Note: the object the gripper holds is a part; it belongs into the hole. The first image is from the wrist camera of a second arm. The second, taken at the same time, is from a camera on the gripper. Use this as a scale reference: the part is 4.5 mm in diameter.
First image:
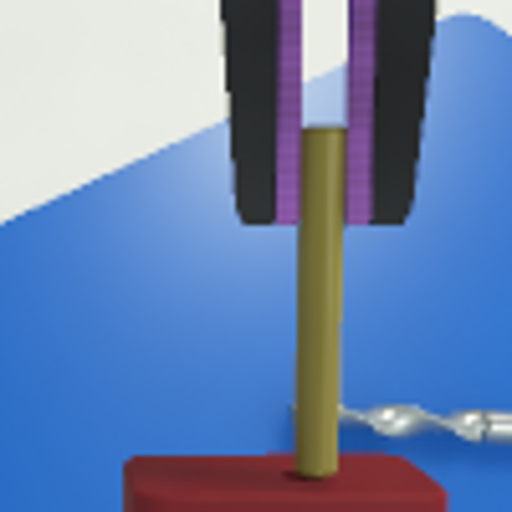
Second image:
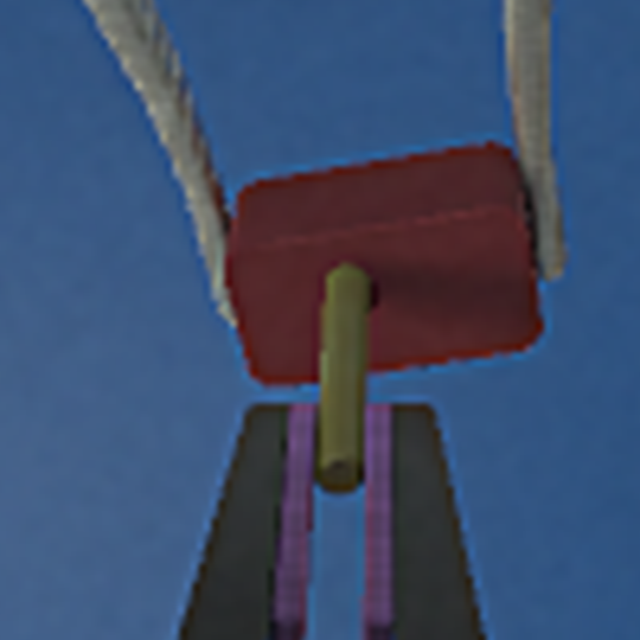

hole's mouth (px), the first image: (303, 476)
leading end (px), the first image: (315, 473)
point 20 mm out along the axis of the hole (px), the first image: (309, 289)
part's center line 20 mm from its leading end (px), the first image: (319, 284)
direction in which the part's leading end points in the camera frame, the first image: [0.02, 0.98, 0.18]
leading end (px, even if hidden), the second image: (347, 282)
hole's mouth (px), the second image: (358, 295)
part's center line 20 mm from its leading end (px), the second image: (343, 382)
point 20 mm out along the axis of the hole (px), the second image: (353, 400)
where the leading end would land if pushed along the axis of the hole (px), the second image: (348, 278)
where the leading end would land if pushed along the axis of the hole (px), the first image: (315, 481)
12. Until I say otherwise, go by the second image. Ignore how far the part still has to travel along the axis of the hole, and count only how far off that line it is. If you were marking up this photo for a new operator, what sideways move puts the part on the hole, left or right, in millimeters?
Right, 1 mm
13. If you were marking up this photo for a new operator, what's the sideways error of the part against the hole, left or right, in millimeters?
Left, 1 mm
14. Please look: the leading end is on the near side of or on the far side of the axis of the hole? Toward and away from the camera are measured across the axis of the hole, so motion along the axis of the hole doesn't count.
near side
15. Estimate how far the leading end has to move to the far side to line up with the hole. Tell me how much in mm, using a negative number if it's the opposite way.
+2
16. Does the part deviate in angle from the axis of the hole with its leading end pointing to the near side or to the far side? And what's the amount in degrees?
1° to the far side
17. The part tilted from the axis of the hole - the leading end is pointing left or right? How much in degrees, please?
0°
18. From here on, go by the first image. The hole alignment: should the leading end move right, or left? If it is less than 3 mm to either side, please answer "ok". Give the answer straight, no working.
ok
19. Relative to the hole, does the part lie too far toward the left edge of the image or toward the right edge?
It lies too far toward the right edge.
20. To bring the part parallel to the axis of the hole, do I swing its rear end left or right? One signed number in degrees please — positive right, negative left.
0
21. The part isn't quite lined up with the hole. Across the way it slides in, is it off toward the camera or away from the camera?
toward
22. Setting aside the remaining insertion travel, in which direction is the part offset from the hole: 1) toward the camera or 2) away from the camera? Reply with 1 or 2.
1
